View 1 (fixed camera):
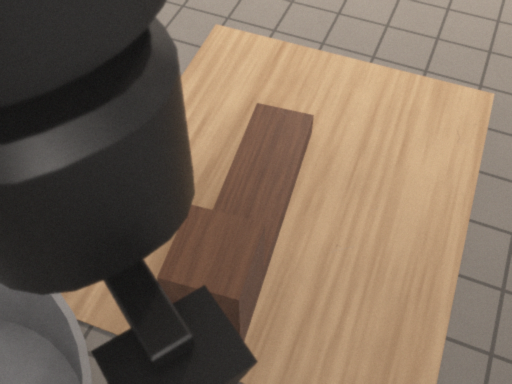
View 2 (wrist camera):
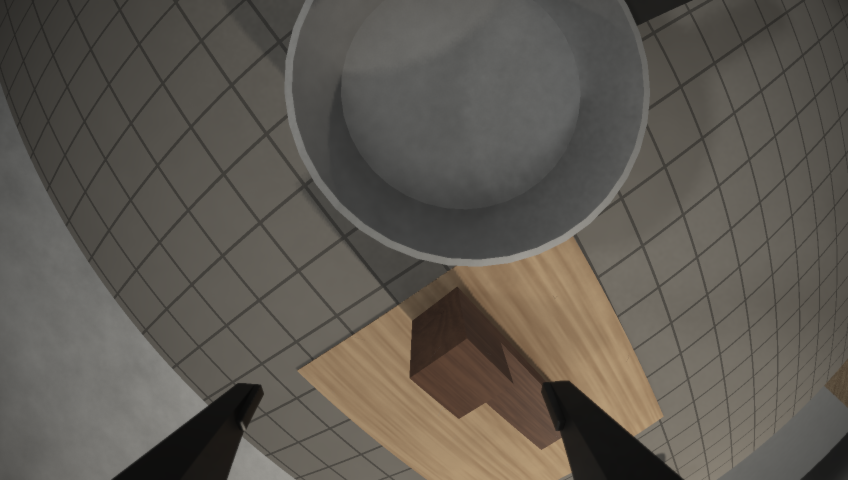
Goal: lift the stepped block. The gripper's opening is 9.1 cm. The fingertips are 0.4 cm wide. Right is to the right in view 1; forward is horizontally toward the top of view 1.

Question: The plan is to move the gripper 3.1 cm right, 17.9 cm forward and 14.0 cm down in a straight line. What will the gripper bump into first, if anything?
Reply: The stepped block
